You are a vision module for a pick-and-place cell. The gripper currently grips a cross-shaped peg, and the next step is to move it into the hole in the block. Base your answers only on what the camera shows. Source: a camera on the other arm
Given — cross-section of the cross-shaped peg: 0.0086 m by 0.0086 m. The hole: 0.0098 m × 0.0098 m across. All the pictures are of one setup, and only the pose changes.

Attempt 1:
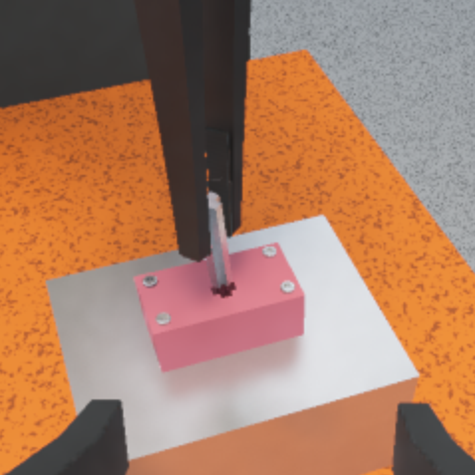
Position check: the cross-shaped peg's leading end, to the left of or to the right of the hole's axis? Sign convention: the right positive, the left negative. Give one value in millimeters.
-1

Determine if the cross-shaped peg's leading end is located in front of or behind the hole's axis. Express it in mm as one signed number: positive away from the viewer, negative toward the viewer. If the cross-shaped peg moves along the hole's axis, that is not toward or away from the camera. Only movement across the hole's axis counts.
+3

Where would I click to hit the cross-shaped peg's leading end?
(220, 279)

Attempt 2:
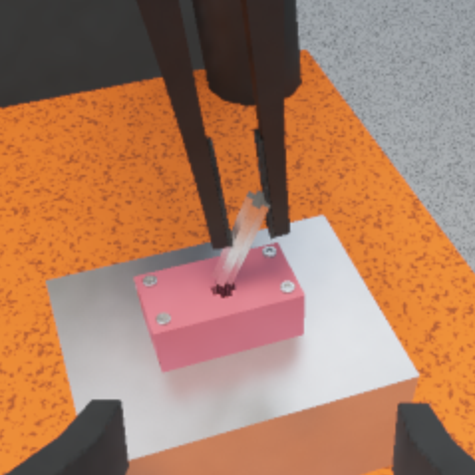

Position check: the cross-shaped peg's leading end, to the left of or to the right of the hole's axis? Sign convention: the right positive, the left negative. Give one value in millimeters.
0

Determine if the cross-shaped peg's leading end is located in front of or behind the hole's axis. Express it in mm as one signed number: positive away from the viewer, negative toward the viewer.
+2

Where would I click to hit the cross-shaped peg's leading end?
(223, 277)

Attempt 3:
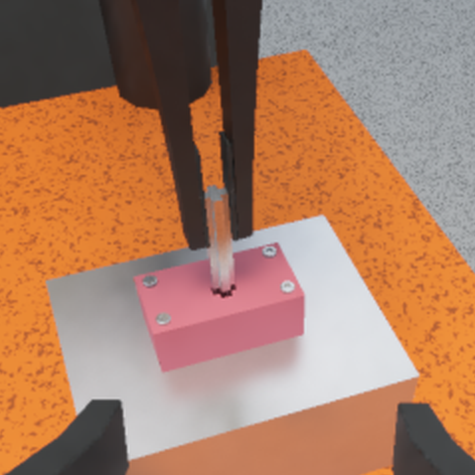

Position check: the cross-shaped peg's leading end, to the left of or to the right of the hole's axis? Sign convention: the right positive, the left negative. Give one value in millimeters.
0

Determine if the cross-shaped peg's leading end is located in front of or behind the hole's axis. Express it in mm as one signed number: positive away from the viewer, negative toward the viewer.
0

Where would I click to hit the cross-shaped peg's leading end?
(223, 283)

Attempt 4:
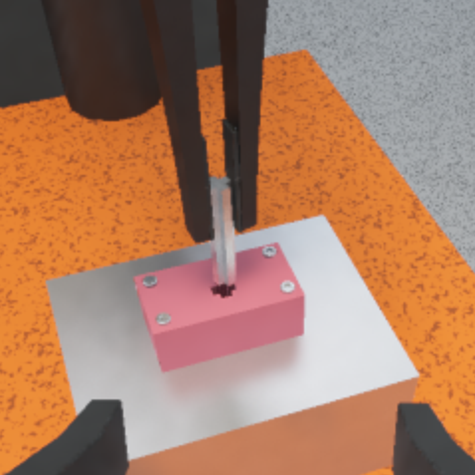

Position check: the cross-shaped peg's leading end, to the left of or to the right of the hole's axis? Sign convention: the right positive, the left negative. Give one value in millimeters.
+1

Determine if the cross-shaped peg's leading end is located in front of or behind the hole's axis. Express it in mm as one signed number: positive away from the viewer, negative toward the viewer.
-1

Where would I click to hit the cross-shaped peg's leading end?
(225, 278)
